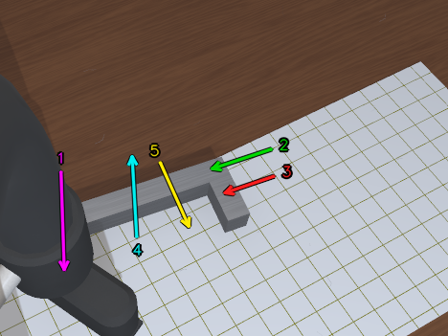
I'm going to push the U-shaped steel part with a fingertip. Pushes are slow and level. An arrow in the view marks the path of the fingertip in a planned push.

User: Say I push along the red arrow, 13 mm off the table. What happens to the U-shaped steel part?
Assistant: It slides along with almost no turn.
